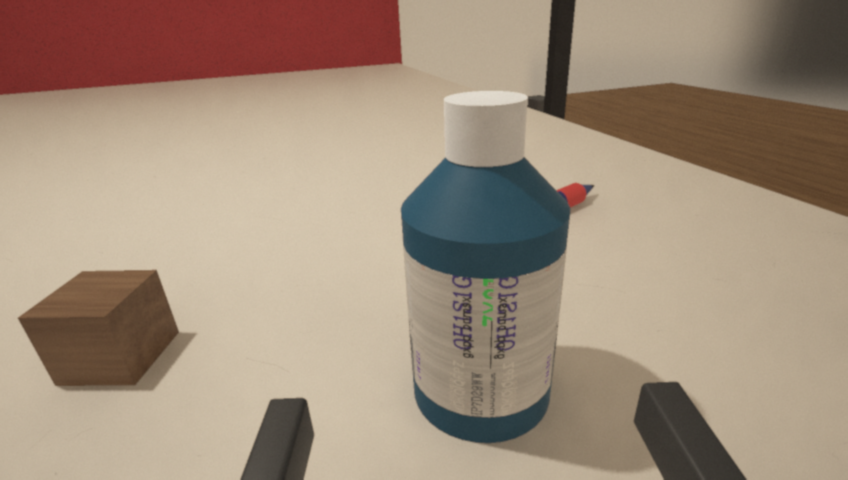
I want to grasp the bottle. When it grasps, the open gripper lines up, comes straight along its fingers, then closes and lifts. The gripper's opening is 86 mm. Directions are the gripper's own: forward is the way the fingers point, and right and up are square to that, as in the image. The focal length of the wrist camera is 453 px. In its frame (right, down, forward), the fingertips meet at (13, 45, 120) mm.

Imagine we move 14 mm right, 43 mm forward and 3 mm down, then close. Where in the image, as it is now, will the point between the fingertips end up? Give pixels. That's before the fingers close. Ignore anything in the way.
(499, 317)

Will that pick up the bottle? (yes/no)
no

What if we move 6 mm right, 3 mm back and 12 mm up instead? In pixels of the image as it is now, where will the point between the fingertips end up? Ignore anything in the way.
(499, 382)

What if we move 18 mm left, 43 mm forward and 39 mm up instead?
(400, 212)

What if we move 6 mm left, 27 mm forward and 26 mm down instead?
(446, 402)

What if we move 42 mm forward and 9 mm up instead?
(459, 292)

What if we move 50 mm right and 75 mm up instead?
(741, 112)

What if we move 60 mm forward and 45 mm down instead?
(457, 374)
